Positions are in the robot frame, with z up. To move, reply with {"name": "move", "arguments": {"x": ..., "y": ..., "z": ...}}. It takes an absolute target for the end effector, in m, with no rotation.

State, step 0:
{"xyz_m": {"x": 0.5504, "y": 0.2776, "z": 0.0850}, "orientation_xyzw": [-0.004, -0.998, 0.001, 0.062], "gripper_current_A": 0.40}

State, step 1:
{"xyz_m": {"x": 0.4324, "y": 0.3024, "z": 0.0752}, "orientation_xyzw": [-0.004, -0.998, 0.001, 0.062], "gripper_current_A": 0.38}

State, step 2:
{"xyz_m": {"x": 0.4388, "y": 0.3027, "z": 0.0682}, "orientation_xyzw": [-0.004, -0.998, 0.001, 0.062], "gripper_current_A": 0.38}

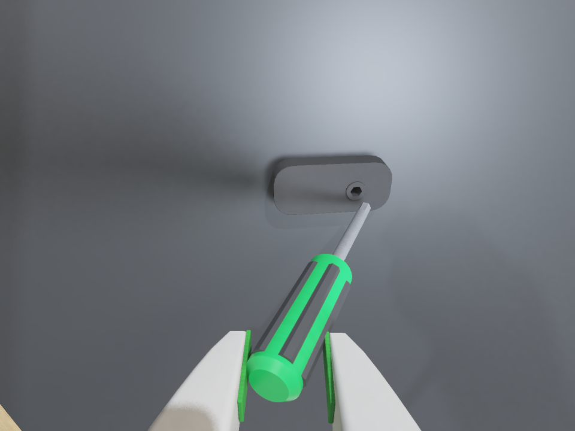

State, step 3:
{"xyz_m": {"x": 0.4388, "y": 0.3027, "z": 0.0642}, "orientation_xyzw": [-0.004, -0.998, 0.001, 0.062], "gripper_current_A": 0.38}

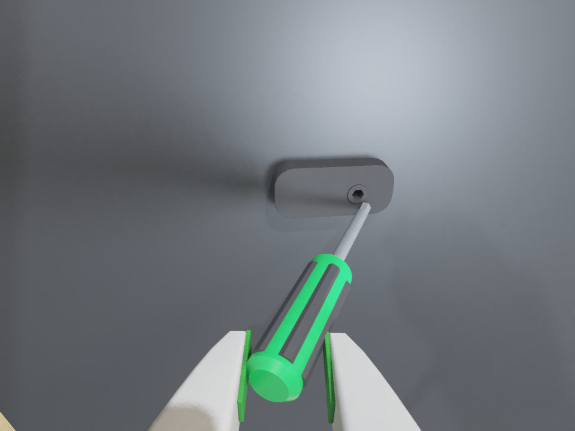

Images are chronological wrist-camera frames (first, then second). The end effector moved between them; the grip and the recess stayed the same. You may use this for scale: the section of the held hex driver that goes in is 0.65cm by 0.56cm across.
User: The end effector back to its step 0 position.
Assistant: {"name": "move", "arguments": {"x": 0.5504, "y": 0.2776, "z": 0.0850}}
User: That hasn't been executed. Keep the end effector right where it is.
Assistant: {"name": "move", "arguments": {"x": 0.4388, "y": 0.3027, "z": 0.0642}}
